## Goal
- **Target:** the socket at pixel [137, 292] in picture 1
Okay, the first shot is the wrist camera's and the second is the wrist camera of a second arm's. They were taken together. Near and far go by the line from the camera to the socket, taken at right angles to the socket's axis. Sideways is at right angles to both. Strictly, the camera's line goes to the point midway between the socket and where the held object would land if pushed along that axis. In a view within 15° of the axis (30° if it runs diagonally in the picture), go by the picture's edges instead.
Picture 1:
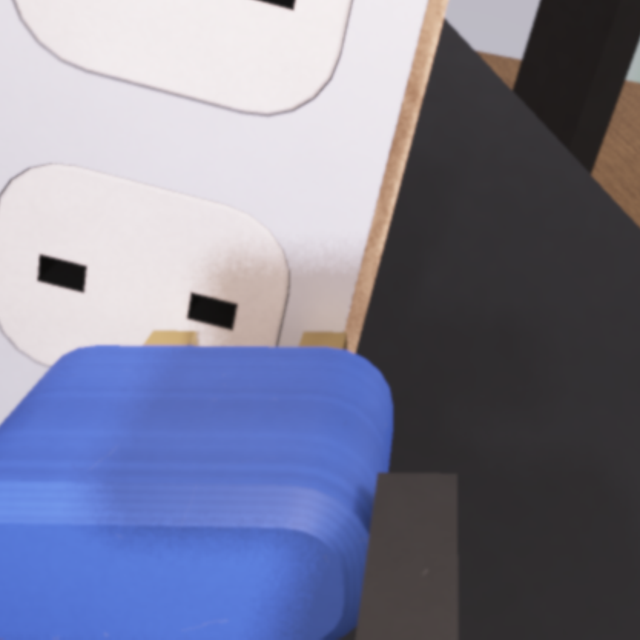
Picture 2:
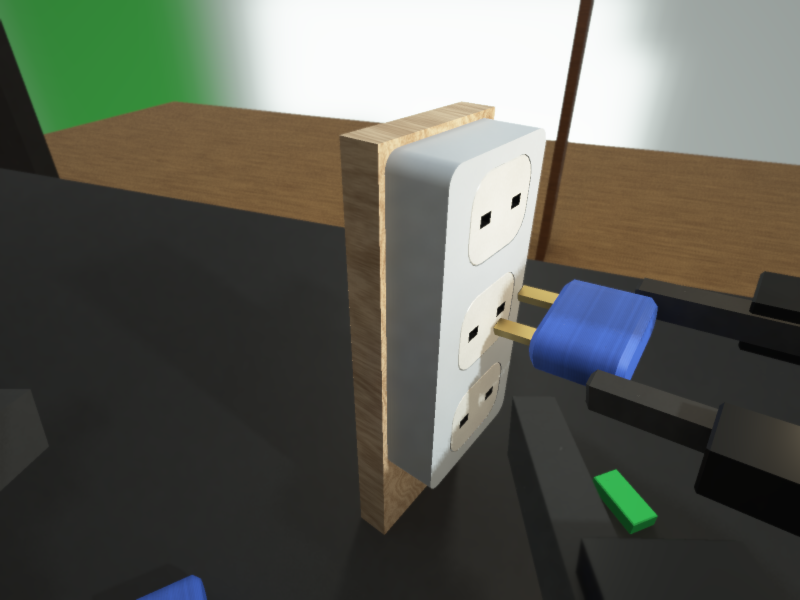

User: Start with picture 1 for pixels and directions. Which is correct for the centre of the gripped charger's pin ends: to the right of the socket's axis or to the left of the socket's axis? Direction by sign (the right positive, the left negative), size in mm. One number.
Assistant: 18
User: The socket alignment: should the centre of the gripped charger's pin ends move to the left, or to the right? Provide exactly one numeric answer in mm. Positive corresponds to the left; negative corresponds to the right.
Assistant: 18
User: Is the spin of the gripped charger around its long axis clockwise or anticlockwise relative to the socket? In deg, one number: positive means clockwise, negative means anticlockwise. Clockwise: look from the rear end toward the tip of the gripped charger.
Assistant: -15
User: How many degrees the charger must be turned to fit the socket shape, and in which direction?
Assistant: 15° clockwise
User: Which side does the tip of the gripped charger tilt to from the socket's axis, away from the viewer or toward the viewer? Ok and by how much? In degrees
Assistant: 5° away
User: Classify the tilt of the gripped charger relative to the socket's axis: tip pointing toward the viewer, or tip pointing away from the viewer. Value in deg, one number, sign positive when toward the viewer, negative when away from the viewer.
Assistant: -5
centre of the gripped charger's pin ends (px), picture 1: [251, 342]
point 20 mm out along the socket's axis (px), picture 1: [85, 366]
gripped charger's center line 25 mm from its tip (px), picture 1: [210, 429]
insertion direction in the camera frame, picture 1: [0.06, -0.45, 0.89]
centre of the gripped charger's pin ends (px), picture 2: [508, 308]
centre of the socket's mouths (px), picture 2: [487, 320]
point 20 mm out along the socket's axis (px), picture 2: [533, 339]
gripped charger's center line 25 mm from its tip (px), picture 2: [565, 325]
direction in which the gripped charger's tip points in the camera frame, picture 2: [-0.79, -0.25, 0.56]
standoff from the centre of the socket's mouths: 1 mm
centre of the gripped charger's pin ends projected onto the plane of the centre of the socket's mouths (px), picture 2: [507, 308]
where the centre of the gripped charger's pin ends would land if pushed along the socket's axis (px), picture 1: [252, 339]
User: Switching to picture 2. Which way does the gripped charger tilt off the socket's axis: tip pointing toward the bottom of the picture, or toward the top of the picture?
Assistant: down
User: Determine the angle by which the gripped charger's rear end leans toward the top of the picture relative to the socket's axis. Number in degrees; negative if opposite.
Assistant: 5
